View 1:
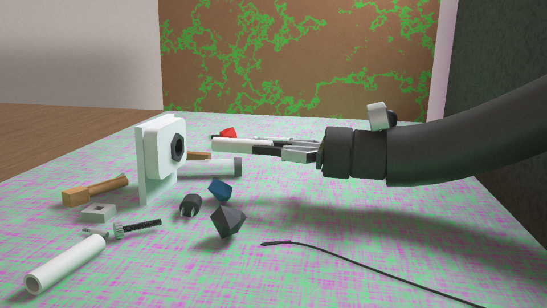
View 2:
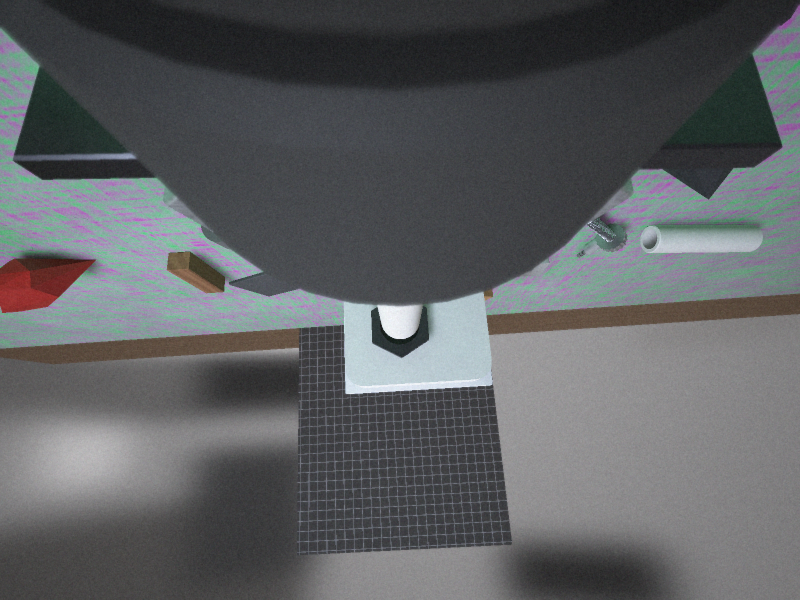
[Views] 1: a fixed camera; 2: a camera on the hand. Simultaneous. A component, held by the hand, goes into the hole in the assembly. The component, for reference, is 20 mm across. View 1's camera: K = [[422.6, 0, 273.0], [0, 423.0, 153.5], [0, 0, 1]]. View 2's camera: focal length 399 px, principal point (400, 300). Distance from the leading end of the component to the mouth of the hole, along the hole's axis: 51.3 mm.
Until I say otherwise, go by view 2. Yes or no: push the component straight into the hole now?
No. Move the component 8.6 mm toward the top of the picture. Then guide it straight in.
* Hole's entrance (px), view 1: (179, 147)
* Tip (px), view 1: (213, 144)
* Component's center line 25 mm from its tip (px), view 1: (231, 145)
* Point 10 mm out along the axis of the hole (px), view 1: (185, 148)
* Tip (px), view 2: (400, 320)
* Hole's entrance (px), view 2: (399, 324)
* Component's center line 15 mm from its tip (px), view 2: (400, 313)
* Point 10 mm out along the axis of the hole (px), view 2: (399, 321)
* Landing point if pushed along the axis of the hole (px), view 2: (401, 338)
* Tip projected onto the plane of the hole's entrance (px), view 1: (178, 141)
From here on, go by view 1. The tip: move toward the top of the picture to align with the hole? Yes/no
No
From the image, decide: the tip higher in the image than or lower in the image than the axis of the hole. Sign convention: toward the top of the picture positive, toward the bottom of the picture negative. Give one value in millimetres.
8.3
